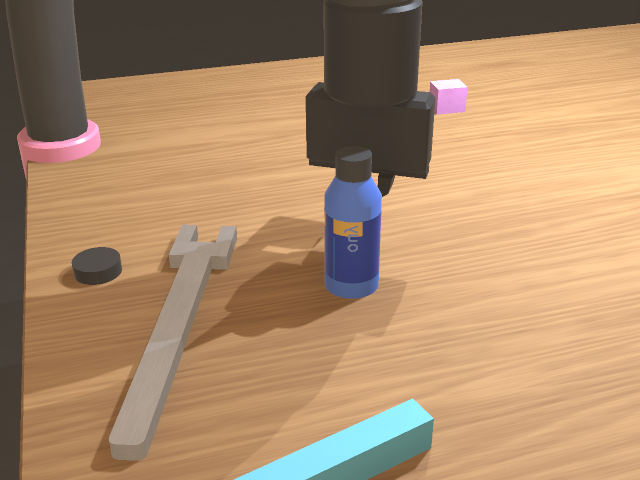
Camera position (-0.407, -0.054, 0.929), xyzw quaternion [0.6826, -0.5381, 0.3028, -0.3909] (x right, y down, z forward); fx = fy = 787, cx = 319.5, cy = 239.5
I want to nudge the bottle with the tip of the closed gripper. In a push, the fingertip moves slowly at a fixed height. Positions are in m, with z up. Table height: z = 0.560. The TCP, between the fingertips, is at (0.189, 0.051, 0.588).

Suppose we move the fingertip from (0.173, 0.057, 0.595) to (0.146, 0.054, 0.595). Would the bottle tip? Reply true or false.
false
